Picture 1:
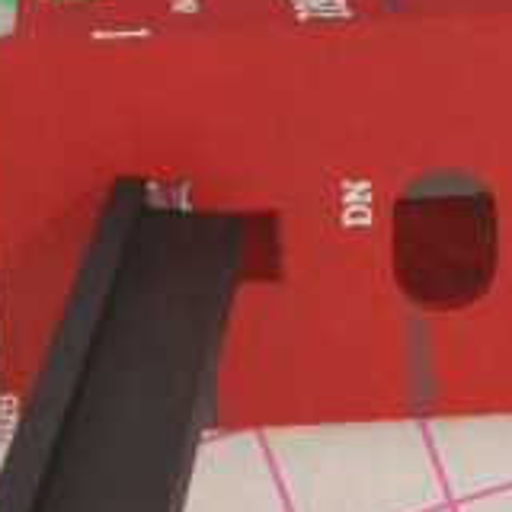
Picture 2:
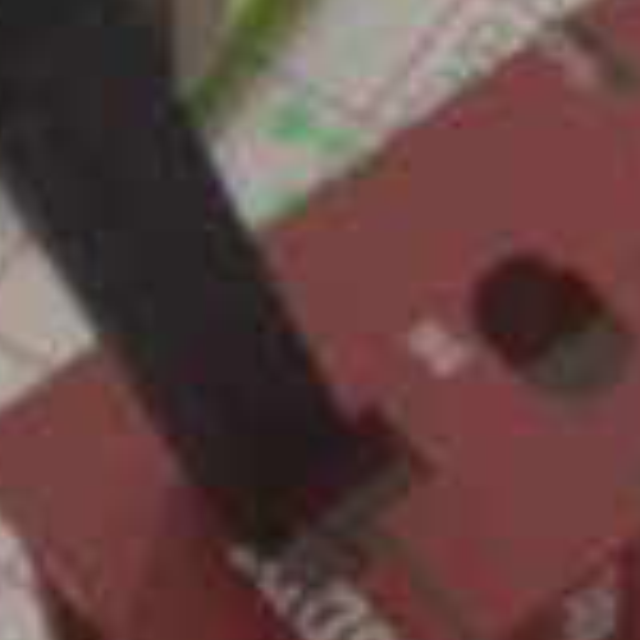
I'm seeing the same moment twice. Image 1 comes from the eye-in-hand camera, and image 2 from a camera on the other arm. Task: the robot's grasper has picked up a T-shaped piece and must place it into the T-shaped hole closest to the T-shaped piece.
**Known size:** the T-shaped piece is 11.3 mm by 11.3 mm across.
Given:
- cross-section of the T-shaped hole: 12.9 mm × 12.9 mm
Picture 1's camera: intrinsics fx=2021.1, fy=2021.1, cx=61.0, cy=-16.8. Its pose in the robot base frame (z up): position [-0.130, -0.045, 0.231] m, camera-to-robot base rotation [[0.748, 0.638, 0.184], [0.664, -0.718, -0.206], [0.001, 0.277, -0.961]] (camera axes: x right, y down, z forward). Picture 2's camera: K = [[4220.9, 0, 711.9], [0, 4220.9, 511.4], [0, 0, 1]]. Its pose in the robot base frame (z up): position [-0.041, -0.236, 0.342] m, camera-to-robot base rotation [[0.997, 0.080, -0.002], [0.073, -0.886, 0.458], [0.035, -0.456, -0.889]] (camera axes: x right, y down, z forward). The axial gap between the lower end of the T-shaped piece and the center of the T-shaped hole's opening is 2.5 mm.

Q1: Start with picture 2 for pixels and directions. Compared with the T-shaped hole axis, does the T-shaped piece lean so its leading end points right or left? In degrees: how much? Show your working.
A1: Leading end at (275, 462)
50 mm back along its center line: (138, 224)
If it were straight, that would be at (230, 98)
The difference has a component of 104.9 px left
At about 15.81 px/mm, that's 104.9 / 15.81 = 6.6 mm
Its rear end leans asin(6.6 / 50) = 8° that way, so its leading end points right
Answer: right, 8°
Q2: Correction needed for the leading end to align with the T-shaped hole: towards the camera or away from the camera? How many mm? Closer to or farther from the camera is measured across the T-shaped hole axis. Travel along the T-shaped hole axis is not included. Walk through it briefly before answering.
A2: Picture 2: leading end at (275, 462), T-shaped hole at (329, 486)
Picture 1: leading end at (178, 235), T-shaped hole at (206, 253)
Let g be the gap along the axis, d the offset away from picture 2's camera, and s the offset to the right in picture 2
s ≈ -3.8 mm
In picture 2 it looks 2.2 mm out along the axis: 0.46 g + 0.89 d + 0.01 s = 2.2
In picture 1 it looks -2.0 mm out along the axis: 0.41 g - 0.71 d + 0.58 s = -2.0
Solving: g = 2.6 mm, d = 1.2 mm
Answer: towards, 1.2 mm
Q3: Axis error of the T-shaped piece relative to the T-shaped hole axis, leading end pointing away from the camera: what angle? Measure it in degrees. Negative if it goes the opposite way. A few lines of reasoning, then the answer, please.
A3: Leading end at (275, 462)
50 mm back along its center line: (138, 224)
If it were straight, that would be at (230, 98)
The difference has a component of 107.0 px towards the camera
At about 13.35 px/mm, that's 107.0 / 13.35 = 8.0 mm
Its rear end leans asin(8.0 / 50) = 9° that way, so its leading end points away from the camera
Answer: 9
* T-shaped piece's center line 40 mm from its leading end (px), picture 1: (100, 491)
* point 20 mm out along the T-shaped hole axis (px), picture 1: (223, 352)
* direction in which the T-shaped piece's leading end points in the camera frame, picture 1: [0.19, -0.34, 0.92]
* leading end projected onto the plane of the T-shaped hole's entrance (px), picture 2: (277, 478)
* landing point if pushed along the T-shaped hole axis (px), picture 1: (177, 224)
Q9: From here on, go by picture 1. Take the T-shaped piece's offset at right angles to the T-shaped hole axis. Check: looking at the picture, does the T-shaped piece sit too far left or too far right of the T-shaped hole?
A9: Too far left
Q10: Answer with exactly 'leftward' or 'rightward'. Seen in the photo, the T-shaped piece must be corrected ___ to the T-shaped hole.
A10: rightward
